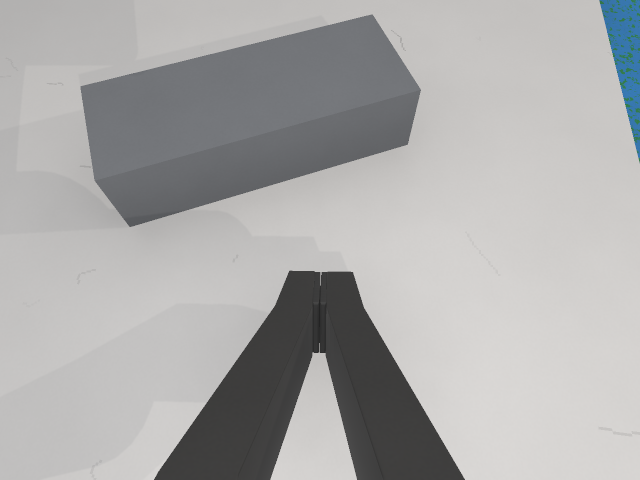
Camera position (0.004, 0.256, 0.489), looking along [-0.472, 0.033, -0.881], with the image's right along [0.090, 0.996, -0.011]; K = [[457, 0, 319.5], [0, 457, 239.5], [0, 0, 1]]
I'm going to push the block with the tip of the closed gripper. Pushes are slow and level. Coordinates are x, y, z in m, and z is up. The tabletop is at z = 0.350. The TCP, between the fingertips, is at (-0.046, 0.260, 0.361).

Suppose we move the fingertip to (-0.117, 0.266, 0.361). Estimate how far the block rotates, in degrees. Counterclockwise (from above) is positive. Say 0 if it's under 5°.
23
